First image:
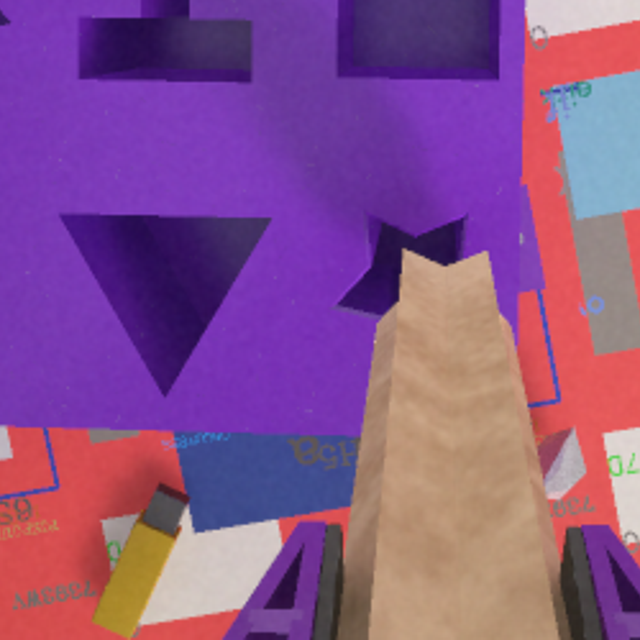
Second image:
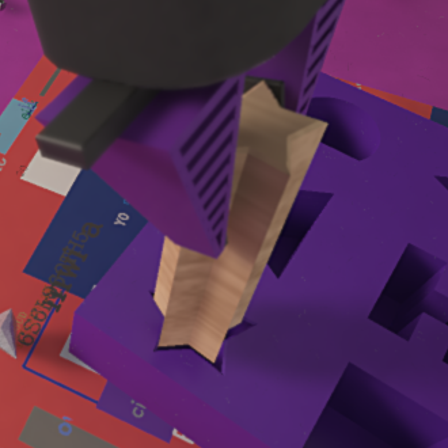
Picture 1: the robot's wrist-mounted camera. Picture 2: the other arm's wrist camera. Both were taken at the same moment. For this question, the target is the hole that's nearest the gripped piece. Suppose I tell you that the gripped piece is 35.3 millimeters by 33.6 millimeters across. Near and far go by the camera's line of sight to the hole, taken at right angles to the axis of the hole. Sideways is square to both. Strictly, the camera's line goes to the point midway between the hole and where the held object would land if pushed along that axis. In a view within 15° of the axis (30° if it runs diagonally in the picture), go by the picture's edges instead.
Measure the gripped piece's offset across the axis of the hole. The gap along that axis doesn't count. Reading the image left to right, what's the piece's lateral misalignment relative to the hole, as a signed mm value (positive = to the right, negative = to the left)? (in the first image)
+8.3 mm

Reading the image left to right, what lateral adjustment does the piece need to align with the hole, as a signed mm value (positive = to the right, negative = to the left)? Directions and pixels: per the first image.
-8.3 mm

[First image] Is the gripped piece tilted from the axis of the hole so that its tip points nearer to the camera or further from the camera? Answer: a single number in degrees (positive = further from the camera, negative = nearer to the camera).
-5.0

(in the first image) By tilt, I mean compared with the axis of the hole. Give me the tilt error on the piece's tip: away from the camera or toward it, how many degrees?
Toward the camera, 5.0°

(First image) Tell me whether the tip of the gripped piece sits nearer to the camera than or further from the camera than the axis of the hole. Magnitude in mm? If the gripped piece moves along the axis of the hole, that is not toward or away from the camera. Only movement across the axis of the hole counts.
further, 0.5 mm
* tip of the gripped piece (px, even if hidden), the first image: [444, 301]
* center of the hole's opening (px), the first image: [414, 283]
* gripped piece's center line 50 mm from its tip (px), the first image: [448, 423]
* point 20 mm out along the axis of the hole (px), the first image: [411, 312]
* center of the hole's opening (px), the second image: [198, 321]
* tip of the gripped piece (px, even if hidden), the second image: [193, 323]
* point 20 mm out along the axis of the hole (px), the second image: [209, 300]
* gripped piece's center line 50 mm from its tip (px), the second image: [213, 256]
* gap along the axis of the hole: 11.2 mm
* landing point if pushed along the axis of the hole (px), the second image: [187, 334]
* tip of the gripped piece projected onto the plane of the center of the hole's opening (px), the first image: [443, 285]

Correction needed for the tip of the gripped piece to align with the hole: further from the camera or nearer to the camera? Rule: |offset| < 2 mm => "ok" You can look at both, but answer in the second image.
further

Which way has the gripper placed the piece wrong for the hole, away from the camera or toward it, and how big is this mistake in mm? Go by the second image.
Toward the camera, 8.2 mm.
